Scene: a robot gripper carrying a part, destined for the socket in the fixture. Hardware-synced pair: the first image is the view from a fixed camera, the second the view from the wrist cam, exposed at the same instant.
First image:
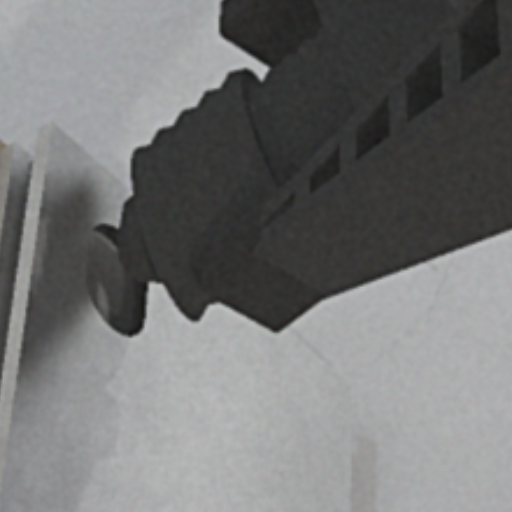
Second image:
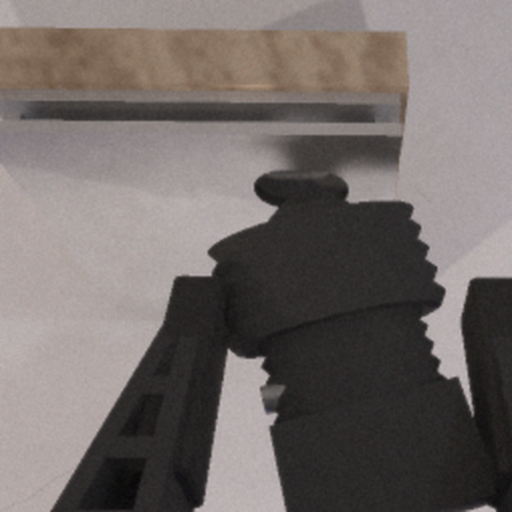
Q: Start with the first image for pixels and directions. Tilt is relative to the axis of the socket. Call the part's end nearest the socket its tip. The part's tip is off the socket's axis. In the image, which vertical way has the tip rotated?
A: Down
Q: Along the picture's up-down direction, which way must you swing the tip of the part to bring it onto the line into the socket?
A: Upward
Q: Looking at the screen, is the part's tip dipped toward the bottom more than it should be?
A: Yes
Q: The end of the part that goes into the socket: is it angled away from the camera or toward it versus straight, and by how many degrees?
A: Toward the camera, 10.5°
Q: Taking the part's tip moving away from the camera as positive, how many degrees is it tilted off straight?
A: -10.5°
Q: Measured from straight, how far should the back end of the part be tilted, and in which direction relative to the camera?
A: 10.5°, toward the camera
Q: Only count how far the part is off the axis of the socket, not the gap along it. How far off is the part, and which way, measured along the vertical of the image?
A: 2 mm toward the top
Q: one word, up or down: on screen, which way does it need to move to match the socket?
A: down
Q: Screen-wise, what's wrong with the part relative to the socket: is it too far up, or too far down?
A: It's too far up on the screen.
